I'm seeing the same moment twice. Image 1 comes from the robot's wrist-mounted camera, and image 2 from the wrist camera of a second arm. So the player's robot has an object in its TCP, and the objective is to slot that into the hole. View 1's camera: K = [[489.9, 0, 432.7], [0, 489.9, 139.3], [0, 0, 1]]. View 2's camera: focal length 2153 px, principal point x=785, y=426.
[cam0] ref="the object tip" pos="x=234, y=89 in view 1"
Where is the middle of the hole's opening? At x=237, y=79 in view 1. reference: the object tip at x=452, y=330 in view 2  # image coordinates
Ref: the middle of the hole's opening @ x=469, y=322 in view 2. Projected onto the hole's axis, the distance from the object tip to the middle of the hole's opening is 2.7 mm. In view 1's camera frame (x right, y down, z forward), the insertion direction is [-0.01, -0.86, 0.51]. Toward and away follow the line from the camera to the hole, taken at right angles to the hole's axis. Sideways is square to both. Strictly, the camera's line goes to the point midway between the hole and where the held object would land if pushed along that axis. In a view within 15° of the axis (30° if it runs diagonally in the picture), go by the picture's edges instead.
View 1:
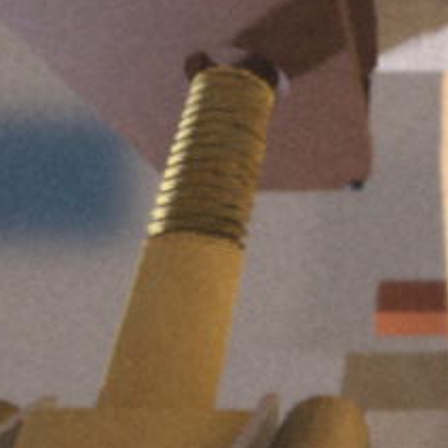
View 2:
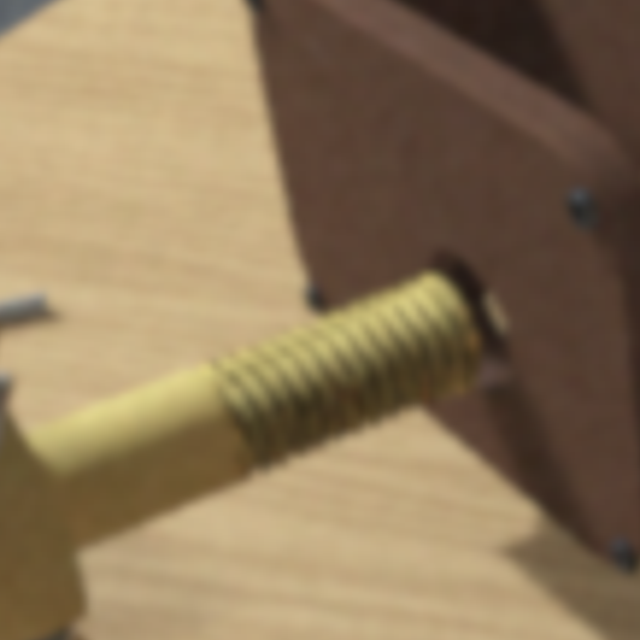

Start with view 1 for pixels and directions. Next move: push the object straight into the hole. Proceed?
Yes. It's lined up and straight, so slide it straight in.
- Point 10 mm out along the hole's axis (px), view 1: x=227, y=120
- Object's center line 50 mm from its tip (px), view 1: x=170, y=353
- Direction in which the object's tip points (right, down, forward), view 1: [-0.01, -0.86, 0.51]
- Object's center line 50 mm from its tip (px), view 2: x=91, y=477
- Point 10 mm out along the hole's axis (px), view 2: x=402, y=349
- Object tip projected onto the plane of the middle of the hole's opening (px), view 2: x=470, y=323
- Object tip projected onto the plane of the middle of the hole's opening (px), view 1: x=237, y=78
